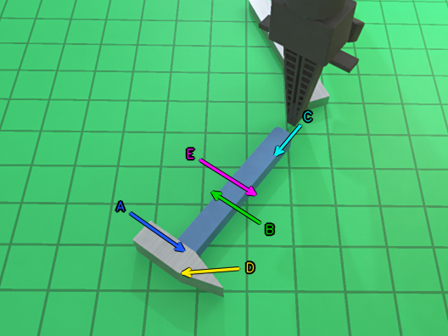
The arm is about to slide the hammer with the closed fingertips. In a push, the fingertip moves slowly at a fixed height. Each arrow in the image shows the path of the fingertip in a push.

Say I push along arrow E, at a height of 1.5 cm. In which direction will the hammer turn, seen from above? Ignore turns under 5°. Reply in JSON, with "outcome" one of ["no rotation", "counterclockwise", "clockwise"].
{"outcome": "clockwise"}
